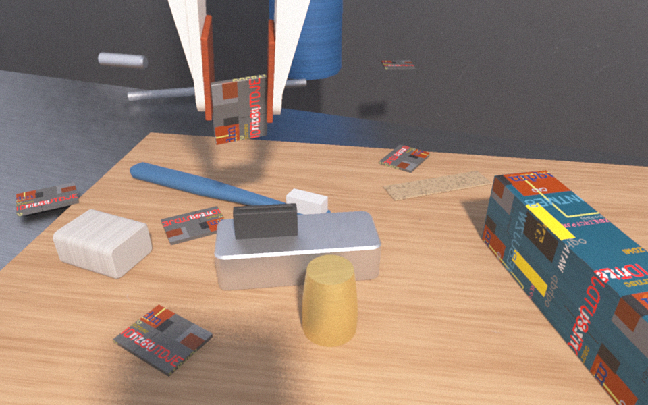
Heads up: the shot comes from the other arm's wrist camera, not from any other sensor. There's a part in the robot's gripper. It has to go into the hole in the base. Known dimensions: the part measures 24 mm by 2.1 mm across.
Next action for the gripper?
Tilt the part's rear end 3 degrees to the left and 16 degrees away from the viewer, pivoting on its lower end. Twist it 18 degrees clockwise, as seen from its rear end. Shift the part 8.2 mm to the right and 19.7 mm toward the viewer. Then slide it straight in.

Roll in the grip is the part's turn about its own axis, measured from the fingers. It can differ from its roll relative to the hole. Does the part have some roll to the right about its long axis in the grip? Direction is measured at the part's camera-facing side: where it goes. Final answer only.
yes
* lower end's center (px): (241, 138)
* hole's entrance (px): (265, 208)
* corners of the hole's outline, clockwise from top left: (238, 208), (291, 205), (291, 208), (238, 211)
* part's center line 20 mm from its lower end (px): (240, 103)
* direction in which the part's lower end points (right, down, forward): [-0.10, 0.67, 0.74]
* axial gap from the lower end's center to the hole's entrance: 26.3 mm
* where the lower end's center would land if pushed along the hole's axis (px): (245, 188)
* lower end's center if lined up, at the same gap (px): (261, 156)
